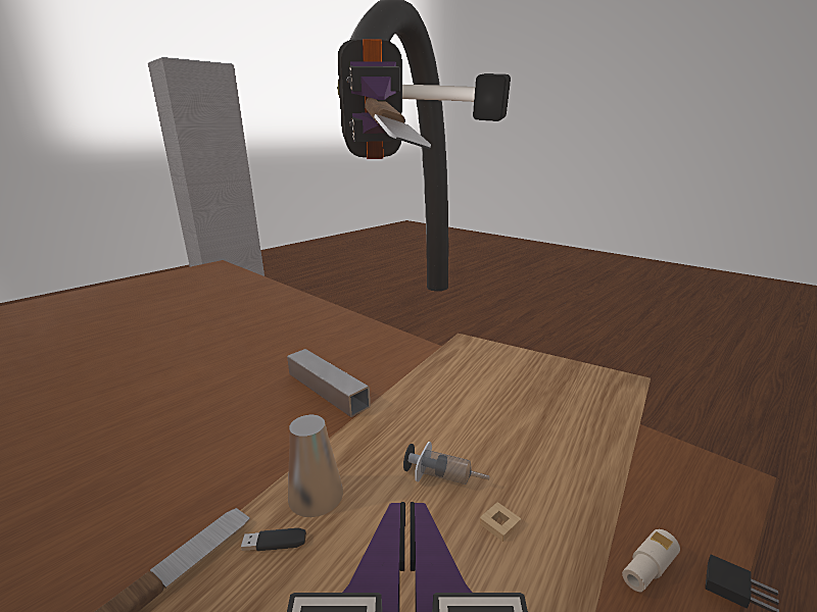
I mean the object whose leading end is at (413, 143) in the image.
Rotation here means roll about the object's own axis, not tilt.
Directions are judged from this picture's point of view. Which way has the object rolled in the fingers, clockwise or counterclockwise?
clockwise
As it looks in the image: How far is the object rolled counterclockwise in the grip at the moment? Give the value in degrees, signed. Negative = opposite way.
-18
